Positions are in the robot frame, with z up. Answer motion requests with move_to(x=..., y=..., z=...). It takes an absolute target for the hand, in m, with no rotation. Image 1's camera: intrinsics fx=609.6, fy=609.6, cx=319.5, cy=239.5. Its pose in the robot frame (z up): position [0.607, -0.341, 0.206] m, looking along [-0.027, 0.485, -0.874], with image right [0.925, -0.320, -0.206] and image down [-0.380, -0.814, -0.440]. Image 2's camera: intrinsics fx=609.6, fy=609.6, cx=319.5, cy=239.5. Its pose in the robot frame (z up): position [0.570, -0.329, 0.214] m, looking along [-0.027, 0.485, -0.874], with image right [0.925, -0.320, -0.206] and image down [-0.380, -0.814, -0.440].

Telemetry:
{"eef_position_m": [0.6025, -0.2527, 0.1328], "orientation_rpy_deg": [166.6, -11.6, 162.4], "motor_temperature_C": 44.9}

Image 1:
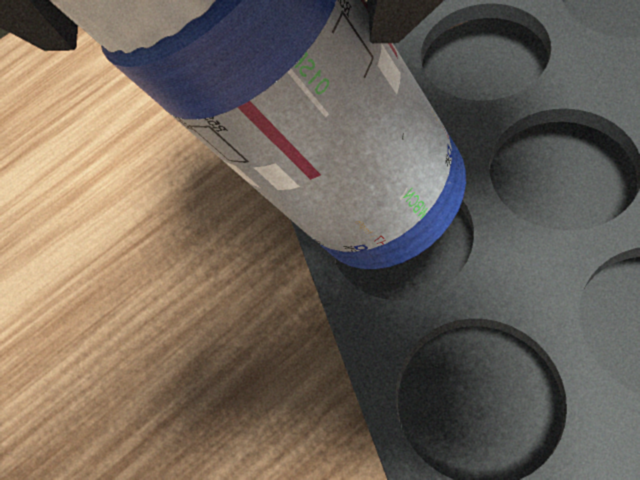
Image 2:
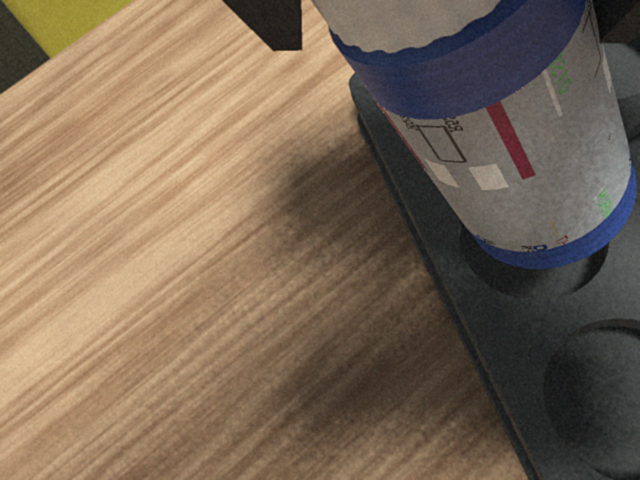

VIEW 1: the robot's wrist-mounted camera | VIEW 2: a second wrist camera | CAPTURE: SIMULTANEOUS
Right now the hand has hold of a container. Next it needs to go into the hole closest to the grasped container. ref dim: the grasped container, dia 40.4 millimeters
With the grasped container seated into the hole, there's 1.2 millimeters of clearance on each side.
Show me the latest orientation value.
[166.6, -11.6, 162.4]
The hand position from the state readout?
[0.6025, -0.2527, 0.1328]
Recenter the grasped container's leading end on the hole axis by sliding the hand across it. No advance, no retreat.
move_to(x=0.6046, y=-0.2470, z=0.1328)
